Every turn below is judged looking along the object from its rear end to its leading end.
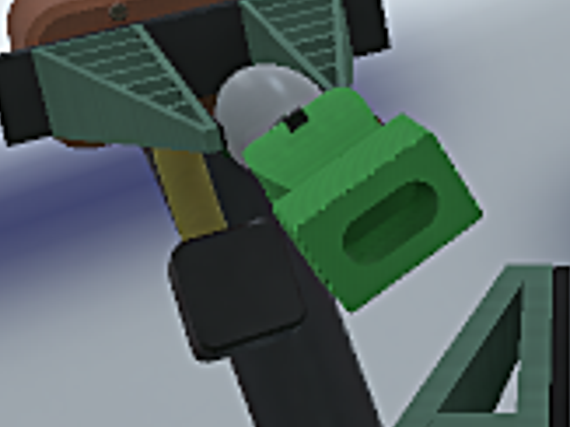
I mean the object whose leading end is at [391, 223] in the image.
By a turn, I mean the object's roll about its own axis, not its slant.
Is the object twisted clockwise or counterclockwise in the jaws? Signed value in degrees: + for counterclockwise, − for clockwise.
-21
